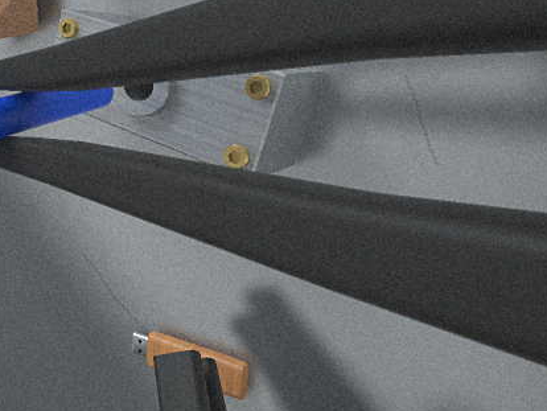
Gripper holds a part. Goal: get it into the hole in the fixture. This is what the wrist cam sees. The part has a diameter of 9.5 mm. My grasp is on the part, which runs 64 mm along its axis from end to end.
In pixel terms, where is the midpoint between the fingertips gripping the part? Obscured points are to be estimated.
(11, 113)

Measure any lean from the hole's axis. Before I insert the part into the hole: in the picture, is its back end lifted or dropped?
Dropped

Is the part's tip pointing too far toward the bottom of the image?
No

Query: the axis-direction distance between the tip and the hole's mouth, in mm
15 mm

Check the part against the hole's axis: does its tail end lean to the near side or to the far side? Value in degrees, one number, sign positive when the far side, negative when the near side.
1

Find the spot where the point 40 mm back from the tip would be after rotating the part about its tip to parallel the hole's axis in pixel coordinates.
(13, 97)

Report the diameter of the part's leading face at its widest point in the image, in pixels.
25 px

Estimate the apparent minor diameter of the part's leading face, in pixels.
21 px

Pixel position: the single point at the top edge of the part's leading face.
(99, 78)

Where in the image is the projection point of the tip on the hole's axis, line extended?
(112, 86)

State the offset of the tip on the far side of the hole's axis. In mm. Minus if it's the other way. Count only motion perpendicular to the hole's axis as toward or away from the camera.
4

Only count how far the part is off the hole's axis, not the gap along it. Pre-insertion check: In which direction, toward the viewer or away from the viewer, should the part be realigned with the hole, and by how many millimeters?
Toward the viewer, 4 mm

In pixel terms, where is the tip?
(101, 90)

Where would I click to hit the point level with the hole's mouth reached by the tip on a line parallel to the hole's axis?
(126, 88)

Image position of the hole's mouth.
(138, 84)

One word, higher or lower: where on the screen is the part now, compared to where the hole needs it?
lower

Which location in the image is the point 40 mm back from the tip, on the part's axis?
(13, 114)
